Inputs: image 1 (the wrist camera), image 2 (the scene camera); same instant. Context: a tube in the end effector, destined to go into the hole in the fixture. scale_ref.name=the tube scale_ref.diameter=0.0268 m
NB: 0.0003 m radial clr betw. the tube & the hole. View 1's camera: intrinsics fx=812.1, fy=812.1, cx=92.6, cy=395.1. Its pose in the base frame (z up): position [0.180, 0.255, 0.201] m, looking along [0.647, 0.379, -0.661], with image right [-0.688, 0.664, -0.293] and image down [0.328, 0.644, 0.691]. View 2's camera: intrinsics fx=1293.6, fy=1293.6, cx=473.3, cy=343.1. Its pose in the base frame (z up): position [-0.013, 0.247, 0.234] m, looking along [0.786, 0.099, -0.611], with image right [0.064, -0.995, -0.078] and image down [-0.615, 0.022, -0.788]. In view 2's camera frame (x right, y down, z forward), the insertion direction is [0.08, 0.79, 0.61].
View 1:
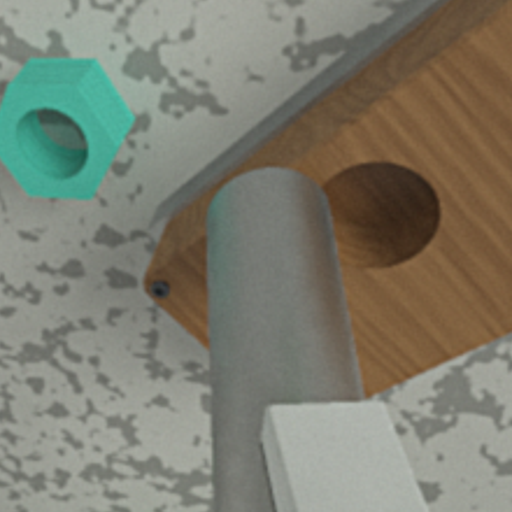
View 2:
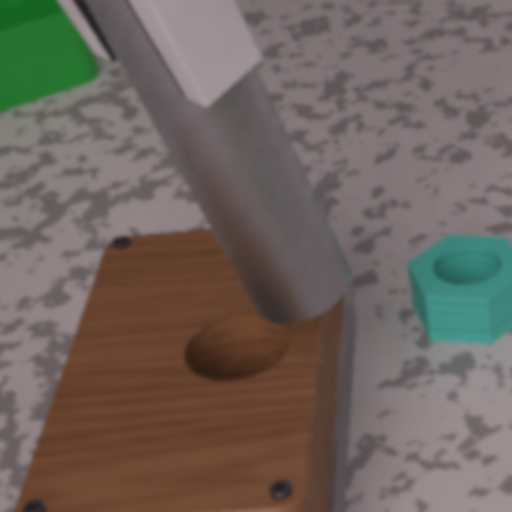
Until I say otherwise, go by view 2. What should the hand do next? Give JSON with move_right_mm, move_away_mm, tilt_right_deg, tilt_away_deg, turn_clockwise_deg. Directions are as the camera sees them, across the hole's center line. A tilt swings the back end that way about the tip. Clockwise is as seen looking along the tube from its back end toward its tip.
{"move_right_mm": -19.2, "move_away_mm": -11.6, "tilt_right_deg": 13, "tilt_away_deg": 3, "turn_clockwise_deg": 0}
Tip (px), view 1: (267, 219)
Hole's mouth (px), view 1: (373, 218)
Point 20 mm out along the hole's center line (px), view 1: (367, 271)
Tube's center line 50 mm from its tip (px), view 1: (284, 389)
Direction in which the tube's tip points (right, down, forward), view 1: [0.08, -0.76, 0.65]
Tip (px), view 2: (302, 287)
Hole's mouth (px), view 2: (237, 346)
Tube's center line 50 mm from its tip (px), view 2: (224, 133)
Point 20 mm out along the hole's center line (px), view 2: (222, 282)
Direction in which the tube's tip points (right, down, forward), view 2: [0.28, 0.69, 0.67]
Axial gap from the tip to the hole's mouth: 5.8 mm
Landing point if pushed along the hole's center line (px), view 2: (306, 305)
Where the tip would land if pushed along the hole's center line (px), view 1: (270, 205)
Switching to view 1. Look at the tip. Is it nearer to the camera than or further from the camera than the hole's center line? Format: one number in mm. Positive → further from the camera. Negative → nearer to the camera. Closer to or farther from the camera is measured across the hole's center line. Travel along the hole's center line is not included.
0.4
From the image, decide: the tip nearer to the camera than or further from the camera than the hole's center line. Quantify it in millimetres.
Further, 0.4 mm
